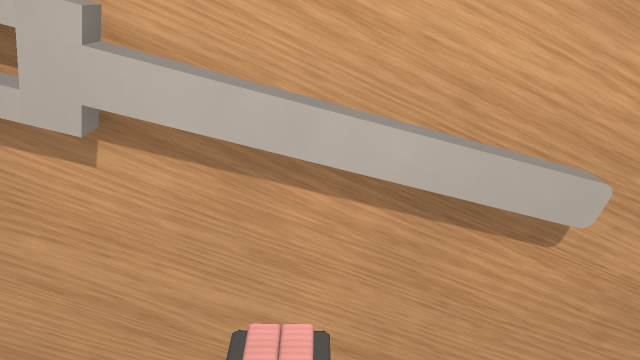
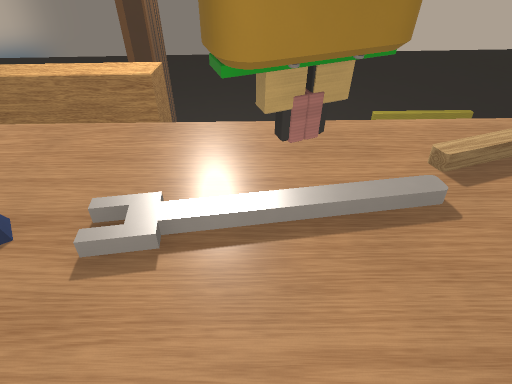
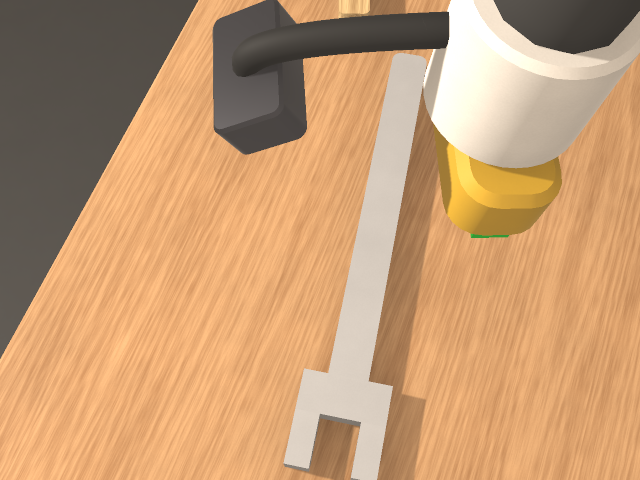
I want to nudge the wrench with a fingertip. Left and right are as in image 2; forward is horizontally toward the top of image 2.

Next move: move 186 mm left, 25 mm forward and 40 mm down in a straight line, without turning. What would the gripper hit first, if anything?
Nothing
